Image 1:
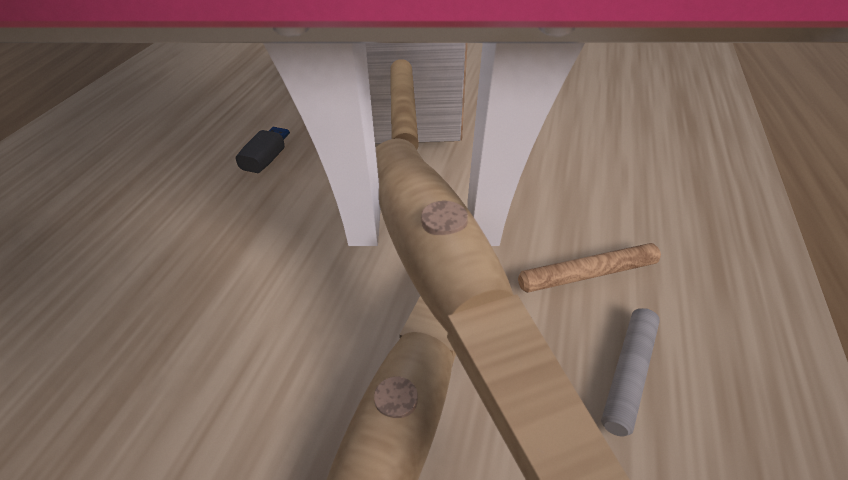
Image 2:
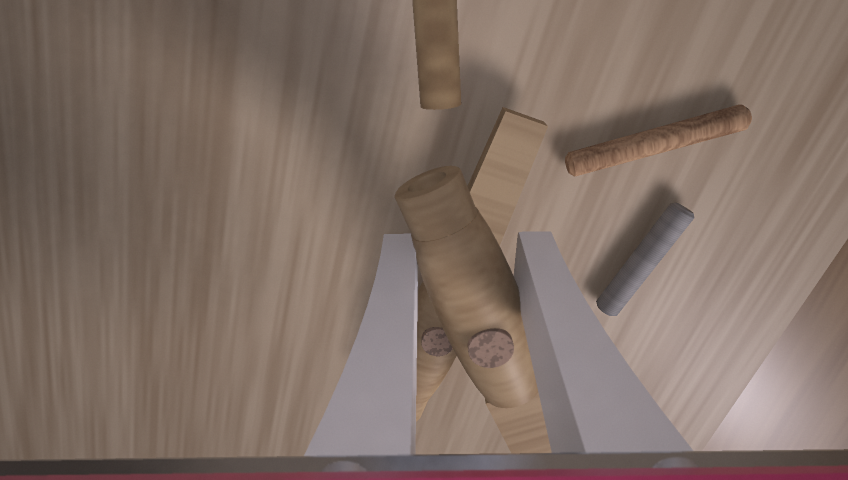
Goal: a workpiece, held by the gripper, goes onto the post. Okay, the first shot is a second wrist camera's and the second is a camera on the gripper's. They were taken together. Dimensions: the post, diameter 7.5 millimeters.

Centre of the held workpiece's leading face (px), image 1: [392, 161]
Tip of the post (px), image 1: [405, 144]
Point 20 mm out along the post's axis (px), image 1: [407, 189]
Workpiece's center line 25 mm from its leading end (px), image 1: [427, 222]
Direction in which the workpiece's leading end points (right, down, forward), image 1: [-0.36, -0.65, 0.67]
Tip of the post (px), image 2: [440, 105]
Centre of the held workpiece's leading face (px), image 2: [426, 181]
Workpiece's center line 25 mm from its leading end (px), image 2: [471, 287]
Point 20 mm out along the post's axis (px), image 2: [446, 206]
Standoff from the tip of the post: 13.2 mm
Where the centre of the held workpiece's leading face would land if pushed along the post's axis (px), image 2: [421, 111]
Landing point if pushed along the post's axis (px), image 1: [391, 133]
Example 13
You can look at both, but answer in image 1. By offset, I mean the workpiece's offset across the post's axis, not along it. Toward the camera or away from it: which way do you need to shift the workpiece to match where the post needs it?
Away
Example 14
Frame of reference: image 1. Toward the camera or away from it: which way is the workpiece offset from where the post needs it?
Toward
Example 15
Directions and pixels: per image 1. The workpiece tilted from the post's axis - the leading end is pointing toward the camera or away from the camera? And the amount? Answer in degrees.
0.4° away
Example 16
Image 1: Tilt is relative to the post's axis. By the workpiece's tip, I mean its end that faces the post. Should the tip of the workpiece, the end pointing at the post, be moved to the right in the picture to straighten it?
Yes
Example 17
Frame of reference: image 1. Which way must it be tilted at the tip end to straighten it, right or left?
right
